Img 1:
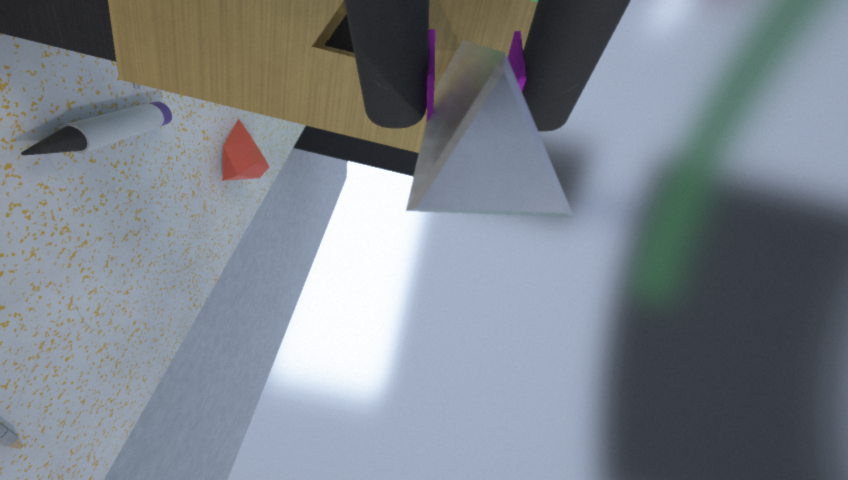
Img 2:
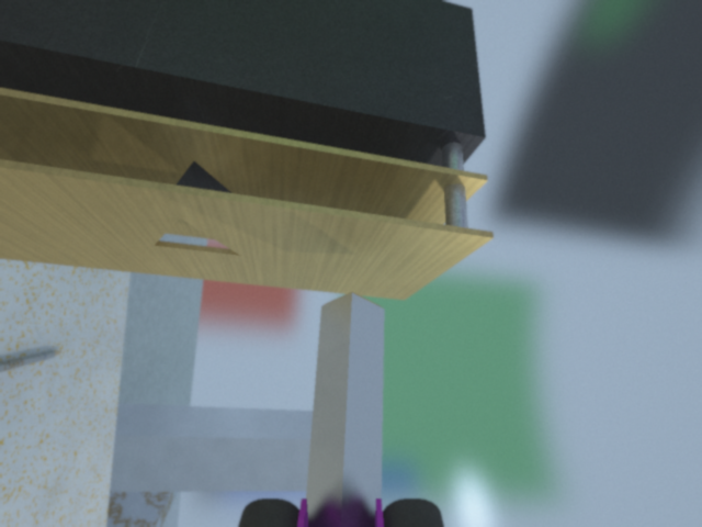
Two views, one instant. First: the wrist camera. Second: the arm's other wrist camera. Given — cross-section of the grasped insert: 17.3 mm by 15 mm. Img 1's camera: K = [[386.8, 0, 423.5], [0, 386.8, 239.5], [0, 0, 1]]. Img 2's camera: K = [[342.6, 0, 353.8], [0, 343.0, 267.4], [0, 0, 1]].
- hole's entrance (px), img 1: (344,34)
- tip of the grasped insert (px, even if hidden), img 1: (461,74)
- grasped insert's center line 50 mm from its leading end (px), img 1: (468,96)
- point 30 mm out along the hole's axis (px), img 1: (317,34)
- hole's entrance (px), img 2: (192,241)
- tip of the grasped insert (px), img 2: (352,300)
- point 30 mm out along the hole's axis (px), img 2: (163,368)
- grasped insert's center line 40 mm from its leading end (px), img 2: (344,476)
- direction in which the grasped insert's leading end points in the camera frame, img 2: [0.05, -0.94, 0.34]
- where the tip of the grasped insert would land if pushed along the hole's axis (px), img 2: (354,263)
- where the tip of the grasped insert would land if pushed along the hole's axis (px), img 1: (460,71)
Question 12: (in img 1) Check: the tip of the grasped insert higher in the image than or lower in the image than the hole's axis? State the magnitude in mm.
lower, 11.3 mm
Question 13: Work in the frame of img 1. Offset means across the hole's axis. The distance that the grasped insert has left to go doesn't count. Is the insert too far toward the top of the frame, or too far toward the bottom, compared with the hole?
Too far toward the bottom
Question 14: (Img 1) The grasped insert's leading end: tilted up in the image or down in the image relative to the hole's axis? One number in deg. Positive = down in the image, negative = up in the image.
0
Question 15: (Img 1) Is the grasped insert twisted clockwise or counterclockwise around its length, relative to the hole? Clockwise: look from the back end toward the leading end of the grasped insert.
counterclockwise
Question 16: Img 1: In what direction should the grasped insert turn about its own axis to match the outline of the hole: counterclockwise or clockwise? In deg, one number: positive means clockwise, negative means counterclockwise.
12
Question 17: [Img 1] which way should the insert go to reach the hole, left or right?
left
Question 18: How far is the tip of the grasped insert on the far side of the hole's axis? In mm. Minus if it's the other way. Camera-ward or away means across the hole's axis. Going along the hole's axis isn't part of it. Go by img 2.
0.2
